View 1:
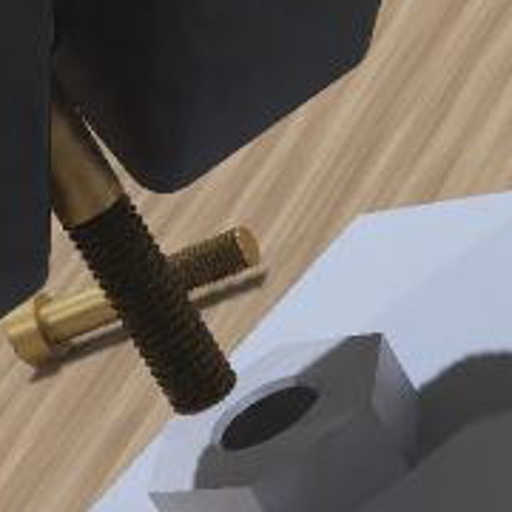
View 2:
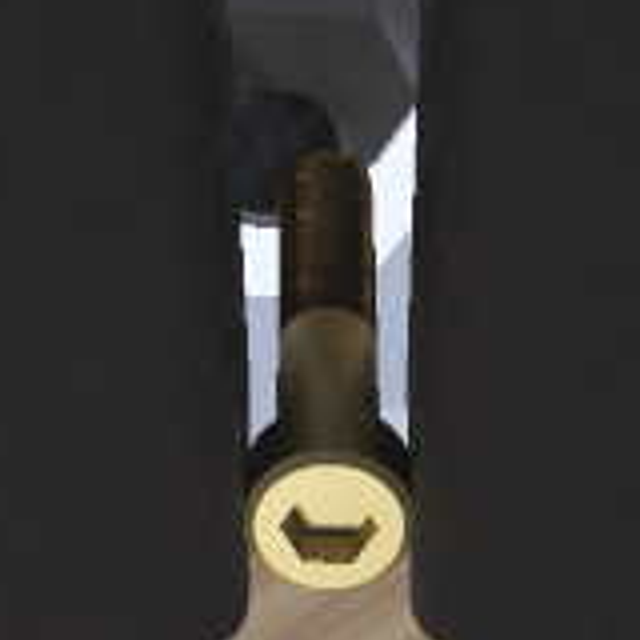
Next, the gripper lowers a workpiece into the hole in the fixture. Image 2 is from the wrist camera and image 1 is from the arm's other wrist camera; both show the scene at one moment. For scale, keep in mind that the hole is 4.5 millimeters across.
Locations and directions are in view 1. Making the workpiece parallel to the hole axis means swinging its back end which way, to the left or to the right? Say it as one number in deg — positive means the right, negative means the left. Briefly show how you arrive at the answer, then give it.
Leading end at (206, 395)
10 mm back along its center line: (84, 192)
If it were straight, that would be at (84, 192)
The difference has a component of 0.0 px to the right
At about 25.26 px/mm, that's 0.0 / 25.26 = 0.0 mm
Its back end leans asin(0.0 / 10) = 0° that way
Answer: 0
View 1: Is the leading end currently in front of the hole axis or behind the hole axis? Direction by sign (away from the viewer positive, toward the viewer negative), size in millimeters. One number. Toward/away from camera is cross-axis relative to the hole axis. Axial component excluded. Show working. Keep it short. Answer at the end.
View 1: leading end at (206, 395), hole at (265, 412)
View 2: leading end at (326, 189), hole at (270, 157)
Let g be the gap along the axis, d the offset away from view 1's camera, and s the offset to the right in view 1
s ≈ -1.7 mm
In view 1 it looks 1.7 mm out along the axis: 0.92 g + 0.39 d = 1.7
In view 2 it looks 1.0 mm out along the axis: 0.48 g + 0.85 d - 0.19 s = 1.0
Solving: g = 2.0 mm, d = -0.3 mm
Answer: -0.3
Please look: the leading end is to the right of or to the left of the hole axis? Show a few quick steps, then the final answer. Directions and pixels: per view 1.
Leading end at (206, 395), hole at (265, 412)
Gap along the axis ≈ 2.1 mm
Pushed straight in, it lands at (231, 436)
Its miss has a component of 41.4 px to the left
Scale that way ≈ 24.64 px/mm
Offset = 41.4 / 24.64 = 1.7 mm
Answer: left
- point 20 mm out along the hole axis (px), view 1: (19, 1)
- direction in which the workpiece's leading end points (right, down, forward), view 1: [0.51, 0.83, 0.22]
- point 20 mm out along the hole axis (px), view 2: (265, 515)
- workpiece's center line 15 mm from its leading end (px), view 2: (328, 456)
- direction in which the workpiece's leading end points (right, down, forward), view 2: [0.04, -0.53, 0.85]
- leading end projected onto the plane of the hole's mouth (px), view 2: (325, 157)
